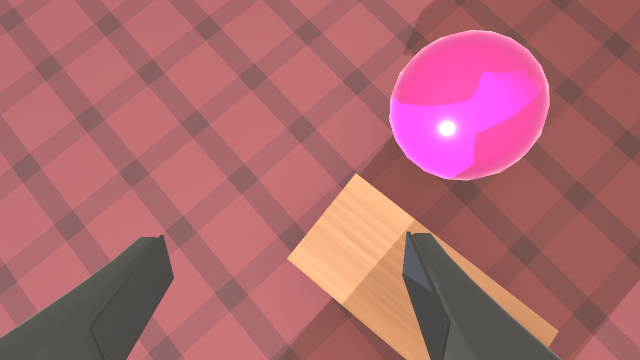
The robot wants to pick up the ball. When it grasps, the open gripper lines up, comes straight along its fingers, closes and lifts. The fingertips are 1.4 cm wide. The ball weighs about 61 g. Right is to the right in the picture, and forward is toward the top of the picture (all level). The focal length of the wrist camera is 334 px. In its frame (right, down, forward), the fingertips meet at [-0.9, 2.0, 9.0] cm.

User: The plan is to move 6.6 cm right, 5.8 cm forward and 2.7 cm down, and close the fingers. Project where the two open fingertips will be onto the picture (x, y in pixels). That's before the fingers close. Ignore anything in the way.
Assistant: [389, 98] and [556, 95]

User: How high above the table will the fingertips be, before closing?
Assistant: 3.9 cm

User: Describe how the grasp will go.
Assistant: It's held firmly, and lifts cleanly.
